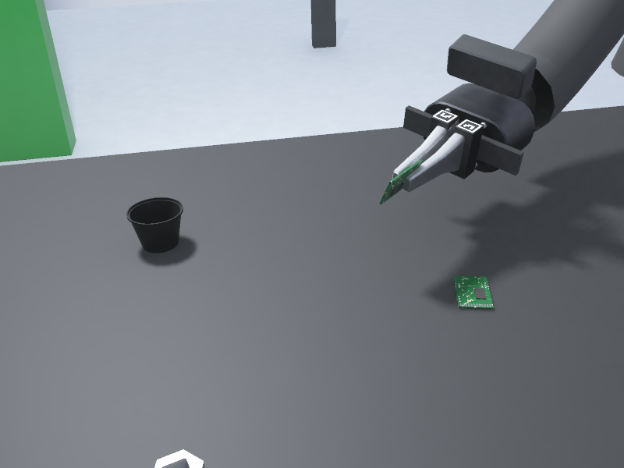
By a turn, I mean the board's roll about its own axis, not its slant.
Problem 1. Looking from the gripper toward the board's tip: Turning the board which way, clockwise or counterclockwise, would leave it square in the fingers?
Clockwise
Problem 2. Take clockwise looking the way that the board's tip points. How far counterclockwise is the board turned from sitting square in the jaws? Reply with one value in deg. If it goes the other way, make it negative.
16
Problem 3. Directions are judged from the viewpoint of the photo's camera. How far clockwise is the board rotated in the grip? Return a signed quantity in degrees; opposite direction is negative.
16
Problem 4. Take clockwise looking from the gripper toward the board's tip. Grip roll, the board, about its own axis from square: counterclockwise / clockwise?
Counterclockwise
